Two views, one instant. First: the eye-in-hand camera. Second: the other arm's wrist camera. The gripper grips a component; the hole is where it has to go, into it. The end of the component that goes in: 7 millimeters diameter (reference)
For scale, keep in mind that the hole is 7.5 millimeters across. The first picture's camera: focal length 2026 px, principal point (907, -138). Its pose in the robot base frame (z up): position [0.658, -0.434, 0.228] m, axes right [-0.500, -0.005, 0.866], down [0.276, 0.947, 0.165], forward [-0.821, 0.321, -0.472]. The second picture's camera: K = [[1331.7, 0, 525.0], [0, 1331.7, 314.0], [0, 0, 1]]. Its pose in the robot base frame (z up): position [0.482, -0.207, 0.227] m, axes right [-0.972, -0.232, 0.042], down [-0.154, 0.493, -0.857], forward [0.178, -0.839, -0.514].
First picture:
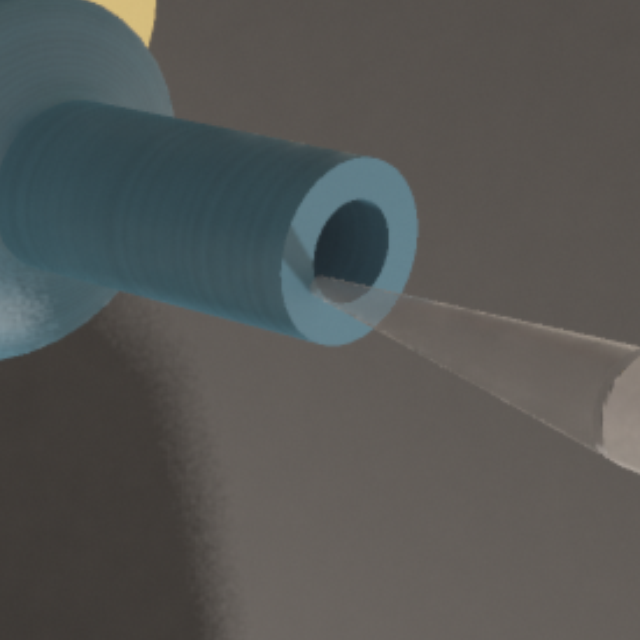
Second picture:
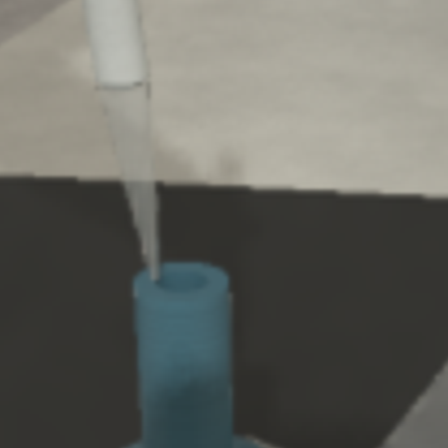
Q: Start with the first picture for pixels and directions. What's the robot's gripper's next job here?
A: Tilt the component's tail end 5° toward the top of the picture and 3° further from the camera, pivoting on its tip. Move the component 2.9 mm toward the top of the picture and 2.5 mm further from the camera. Then guide it straight in.
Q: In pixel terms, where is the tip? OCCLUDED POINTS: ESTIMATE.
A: (318, 285)
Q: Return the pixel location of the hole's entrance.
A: (352, 251)
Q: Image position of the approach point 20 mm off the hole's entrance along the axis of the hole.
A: (573, 302)
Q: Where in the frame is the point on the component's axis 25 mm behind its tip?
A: (580, 385)
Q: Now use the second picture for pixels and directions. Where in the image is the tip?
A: (155, 278)
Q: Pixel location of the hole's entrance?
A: (181, 281)
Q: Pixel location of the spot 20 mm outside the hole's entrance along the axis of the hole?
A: (176, 151)
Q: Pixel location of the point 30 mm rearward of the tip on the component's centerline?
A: (122, 78)
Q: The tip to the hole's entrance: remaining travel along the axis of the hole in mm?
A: 0.2 mm
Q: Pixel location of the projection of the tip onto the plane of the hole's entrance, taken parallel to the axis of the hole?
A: (155, 279)
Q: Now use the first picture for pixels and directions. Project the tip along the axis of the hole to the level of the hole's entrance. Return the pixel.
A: (316, 285)
